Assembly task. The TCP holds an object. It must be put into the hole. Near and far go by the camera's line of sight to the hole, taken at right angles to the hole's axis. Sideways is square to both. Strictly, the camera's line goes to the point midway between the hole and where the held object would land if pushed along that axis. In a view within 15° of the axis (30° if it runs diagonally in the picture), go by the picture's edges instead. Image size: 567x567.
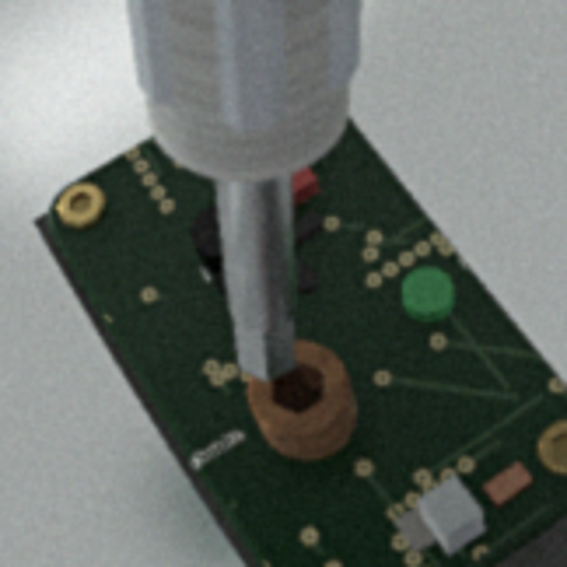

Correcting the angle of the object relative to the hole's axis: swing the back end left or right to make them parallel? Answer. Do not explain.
left

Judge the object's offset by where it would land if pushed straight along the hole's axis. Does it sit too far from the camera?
No.

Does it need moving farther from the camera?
Yes.

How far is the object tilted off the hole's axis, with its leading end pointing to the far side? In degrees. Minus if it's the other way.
-6

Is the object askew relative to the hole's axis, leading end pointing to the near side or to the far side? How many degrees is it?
near side, 6°
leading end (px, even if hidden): (267, 356)
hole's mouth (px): (297, 387)
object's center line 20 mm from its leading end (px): (258, 243)
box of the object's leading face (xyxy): [243, 334, 291, 378]
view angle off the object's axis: 32°
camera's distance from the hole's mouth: 15.7 cm
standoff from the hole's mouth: 14.9 mm
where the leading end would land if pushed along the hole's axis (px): (288, 404)
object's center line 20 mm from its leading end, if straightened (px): (233, 273)
